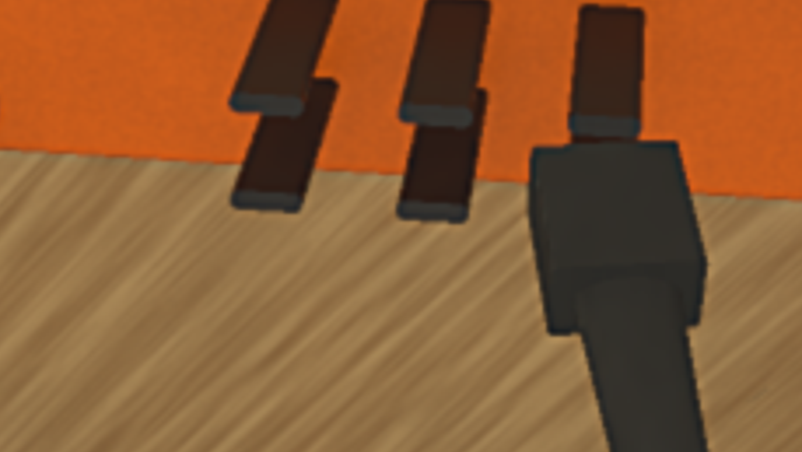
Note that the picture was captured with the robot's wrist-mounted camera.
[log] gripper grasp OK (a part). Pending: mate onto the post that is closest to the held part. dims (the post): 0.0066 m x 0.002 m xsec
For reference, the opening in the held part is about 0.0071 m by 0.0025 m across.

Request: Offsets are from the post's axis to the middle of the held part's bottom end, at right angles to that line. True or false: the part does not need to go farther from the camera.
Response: False
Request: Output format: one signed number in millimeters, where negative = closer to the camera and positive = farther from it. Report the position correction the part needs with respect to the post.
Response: 1.2
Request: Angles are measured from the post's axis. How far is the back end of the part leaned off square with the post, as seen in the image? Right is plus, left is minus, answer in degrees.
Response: 11°
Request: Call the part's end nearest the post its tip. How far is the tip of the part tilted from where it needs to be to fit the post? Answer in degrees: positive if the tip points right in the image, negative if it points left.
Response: -11°
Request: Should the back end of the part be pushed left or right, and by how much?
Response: Left, 11°
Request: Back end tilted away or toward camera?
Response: away
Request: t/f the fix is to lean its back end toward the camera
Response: true
